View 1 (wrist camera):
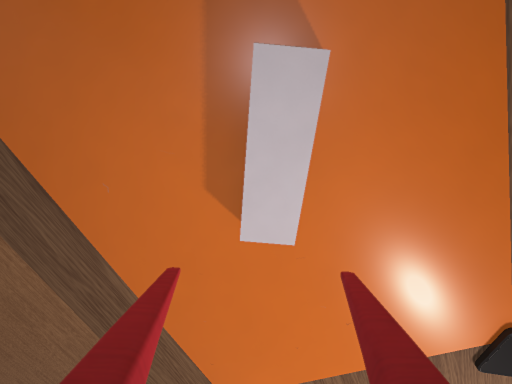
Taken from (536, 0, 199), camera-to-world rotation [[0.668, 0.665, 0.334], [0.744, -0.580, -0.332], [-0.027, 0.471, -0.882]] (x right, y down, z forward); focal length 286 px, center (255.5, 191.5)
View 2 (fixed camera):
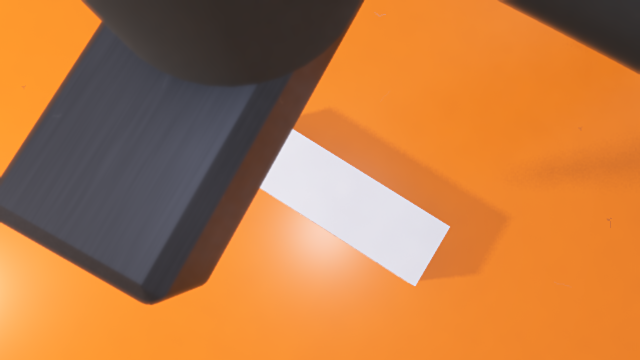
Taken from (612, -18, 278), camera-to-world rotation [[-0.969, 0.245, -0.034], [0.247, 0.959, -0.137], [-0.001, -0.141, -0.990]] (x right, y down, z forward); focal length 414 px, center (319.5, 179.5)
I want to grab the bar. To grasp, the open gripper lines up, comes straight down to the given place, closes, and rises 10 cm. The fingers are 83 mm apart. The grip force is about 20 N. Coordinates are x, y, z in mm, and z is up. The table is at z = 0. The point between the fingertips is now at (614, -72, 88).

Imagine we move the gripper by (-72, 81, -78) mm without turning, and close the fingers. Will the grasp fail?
Yes.

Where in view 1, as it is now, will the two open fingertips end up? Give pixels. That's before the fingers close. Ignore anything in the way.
(212, 35) and (355, 36)

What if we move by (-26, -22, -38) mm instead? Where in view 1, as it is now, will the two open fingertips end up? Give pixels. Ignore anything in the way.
(142, 220) and (273, 223)

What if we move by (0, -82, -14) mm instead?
(104, 315) and (229, 319)

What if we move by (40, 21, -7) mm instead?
(261, 283) and (409, 287)

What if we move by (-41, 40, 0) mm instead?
(168, 168) and (364, 171)

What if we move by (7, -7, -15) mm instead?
(187, 264) and (330, 268)

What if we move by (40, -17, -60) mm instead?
(225, 255) and (333, 258)

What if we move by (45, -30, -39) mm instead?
(214, 287) and (328, 290)

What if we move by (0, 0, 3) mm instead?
(178, 274) and (342, 278)
